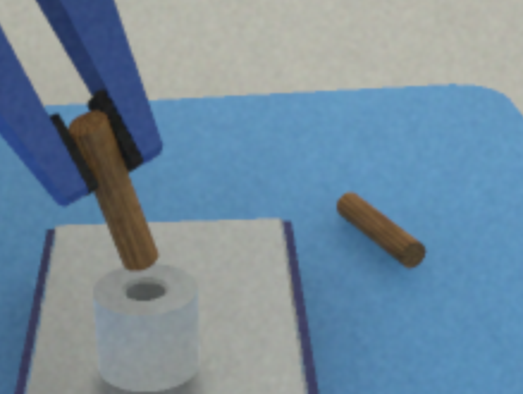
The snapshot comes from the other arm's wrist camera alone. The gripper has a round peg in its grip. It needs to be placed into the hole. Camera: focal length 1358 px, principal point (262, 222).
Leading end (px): (140, 258)
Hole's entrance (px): (145, 288)
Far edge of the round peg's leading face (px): (139, 247)
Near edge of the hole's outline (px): (145, 298)
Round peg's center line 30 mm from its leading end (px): (91, 132)
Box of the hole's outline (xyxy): [125, 279, 165, 298]
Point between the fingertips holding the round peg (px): (112, 180)
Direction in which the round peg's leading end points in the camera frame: [0.23, 0.76, 0.61]
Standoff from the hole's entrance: 5.7 mm
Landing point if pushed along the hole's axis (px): (142, 285)
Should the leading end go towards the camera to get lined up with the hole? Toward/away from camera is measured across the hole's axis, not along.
Yes
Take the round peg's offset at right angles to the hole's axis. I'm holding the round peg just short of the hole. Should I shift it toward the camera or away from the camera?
I should shift it toward the camera.
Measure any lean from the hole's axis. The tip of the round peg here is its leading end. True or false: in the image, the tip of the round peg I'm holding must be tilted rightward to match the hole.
False
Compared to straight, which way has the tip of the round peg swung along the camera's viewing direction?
Away from the camera
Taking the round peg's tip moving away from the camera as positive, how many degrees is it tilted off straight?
11°
